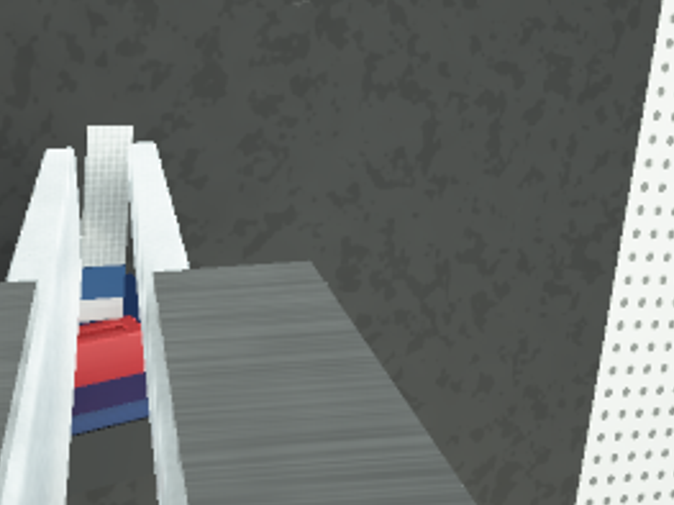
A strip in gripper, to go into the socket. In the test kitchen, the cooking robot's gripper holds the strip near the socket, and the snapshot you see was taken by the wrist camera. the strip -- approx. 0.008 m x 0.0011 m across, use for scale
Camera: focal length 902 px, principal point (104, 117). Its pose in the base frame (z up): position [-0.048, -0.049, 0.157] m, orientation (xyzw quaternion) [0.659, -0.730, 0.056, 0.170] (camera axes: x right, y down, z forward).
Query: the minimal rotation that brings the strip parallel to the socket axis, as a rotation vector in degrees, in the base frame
[0, 4, 6]

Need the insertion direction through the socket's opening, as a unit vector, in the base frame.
[-1.00, 0.00, 0.00]

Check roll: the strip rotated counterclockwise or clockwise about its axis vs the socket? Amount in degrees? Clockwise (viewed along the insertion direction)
1.4° clockwise

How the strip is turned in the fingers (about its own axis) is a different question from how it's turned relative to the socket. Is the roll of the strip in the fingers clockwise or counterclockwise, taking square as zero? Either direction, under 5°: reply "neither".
counterclockwise

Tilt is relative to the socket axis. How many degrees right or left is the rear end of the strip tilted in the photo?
7.1° right.

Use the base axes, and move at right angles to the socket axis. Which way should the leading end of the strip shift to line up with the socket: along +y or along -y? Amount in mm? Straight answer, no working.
1 mm +y

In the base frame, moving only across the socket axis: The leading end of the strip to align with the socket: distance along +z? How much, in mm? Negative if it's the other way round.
+1

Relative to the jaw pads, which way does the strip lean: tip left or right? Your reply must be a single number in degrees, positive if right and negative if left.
-7.1

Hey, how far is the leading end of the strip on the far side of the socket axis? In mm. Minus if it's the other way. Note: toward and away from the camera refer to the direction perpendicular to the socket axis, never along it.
+1
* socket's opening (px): (99, 330)
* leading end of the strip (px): (99, 318)
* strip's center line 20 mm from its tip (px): (105, 210)
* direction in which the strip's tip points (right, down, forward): [-0.05, 0.98, 0.21]
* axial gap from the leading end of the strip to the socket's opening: 2 mm
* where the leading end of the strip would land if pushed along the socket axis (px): (100, 327)
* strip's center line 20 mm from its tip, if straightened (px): (91, 209)
